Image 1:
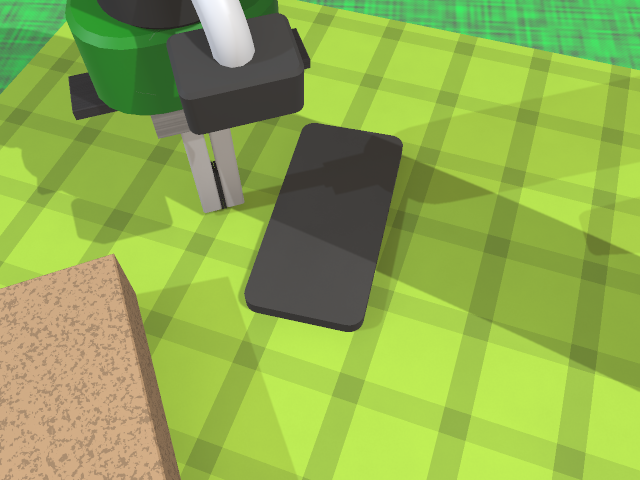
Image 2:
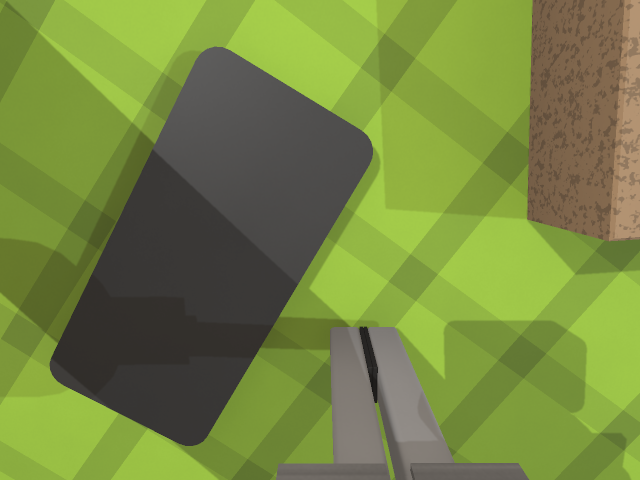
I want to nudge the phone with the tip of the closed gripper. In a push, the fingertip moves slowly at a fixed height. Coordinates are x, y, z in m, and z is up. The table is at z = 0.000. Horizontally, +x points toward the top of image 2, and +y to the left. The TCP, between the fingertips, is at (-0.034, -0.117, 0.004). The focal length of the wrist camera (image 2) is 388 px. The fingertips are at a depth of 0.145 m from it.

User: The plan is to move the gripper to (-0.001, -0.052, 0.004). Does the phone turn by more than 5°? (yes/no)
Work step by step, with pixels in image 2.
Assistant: The push goes from (363, 340) to (184, 252).
In image 2, it goes mostly left.
The center of mass is at (205, 263).
The push's line passes through the center of mass.
Pushing left, through the center of mass, slides it with almost no turn.
Answer: no

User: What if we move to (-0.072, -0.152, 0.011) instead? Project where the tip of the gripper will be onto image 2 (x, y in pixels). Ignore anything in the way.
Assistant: (458, 444)
